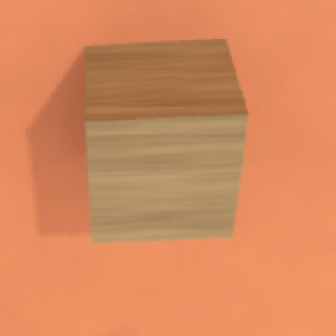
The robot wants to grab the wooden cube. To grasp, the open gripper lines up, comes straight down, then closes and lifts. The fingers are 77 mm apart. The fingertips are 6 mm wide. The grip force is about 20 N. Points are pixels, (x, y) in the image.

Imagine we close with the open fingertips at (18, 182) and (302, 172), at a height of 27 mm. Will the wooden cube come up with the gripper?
Yes.
